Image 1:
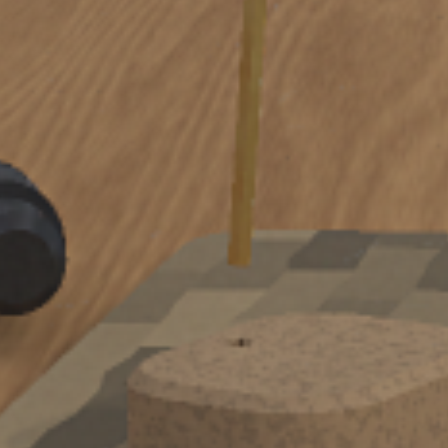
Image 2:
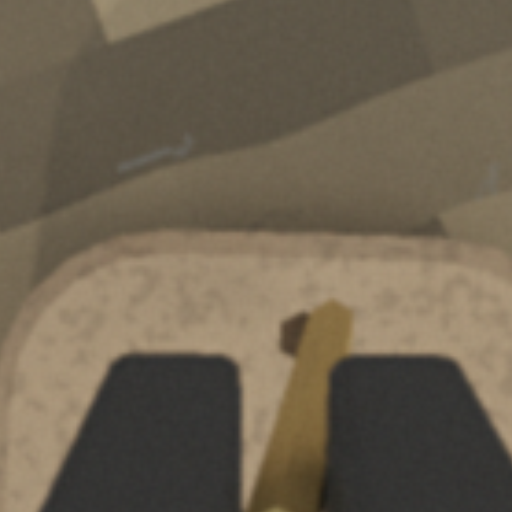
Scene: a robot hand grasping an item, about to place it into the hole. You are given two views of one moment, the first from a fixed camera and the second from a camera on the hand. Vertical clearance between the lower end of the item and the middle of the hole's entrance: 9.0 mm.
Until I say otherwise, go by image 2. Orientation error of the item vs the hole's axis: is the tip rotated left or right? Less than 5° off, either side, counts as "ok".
ok

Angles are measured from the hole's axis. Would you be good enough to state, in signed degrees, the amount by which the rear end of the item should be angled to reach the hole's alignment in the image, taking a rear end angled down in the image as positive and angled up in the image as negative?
-5°

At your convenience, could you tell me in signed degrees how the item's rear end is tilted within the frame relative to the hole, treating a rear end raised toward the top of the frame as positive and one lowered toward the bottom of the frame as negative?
-5°

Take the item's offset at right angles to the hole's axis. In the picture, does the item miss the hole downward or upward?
It misses upward in the picture.

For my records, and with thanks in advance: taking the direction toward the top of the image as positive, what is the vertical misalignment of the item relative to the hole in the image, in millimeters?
+1.4 mm

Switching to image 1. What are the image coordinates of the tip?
(238, 264)

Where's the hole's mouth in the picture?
(238, 342)

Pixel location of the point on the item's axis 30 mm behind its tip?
(254, 22)

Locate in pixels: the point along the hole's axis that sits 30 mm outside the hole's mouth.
(234, 97)

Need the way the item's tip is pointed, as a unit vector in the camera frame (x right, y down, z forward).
[-0.07, 0.99, 0.09]

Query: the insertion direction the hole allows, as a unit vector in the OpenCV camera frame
[0.02, 1.00, 0.06]

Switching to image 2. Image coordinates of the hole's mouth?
(302, 337)

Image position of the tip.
(332, 322)

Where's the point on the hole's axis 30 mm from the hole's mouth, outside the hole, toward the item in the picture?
(272, 360)

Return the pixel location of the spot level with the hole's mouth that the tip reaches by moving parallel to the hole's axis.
(338, 317)

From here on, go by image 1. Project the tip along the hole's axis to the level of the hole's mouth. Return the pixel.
(240, 337)

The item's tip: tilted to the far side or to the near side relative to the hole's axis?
far side

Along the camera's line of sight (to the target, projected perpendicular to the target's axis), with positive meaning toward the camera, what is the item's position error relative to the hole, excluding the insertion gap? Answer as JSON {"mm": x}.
{"mm": -2.8}

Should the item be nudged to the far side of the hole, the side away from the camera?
No
